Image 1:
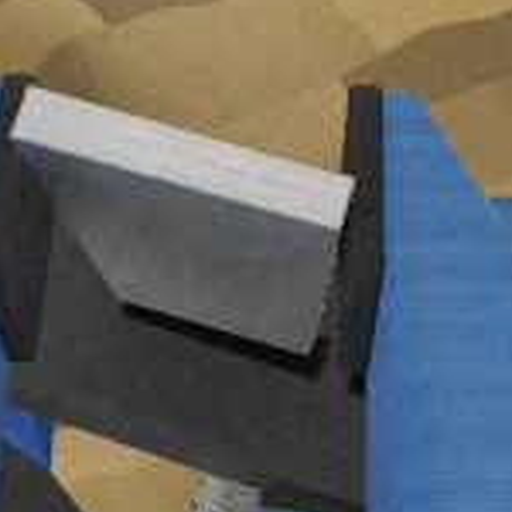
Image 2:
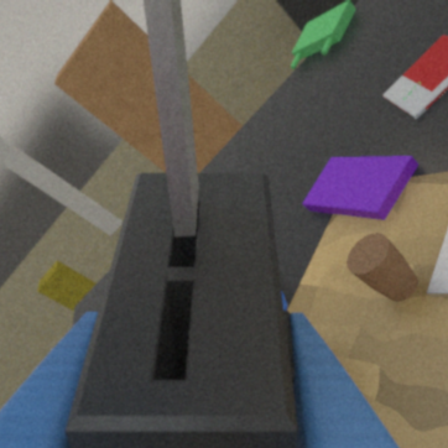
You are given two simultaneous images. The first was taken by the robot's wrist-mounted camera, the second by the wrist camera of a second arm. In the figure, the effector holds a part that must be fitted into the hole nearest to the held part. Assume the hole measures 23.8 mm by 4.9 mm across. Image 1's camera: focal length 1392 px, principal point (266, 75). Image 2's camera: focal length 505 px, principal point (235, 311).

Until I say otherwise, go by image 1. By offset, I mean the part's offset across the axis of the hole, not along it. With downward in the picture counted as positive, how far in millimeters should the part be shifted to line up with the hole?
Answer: +1.0 mm
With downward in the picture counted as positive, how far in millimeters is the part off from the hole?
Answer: -1.0 mm
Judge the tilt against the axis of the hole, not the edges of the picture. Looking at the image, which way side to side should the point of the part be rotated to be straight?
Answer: Left
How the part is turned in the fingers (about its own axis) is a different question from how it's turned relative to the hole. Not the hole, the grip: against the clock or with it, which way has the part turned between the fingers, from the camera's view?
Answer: with
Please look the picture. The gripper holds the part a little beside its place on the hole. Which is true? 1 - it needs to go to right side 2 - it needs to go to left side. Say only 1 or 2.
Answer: 1
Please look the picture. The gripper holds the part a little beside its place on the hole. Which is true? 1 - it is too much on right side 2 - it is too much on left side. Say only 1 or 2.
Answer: 2
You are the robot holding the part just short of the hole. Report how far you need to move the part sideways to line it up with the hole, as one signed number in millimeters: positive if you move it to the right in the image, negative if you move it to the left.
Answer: +1.3 mm
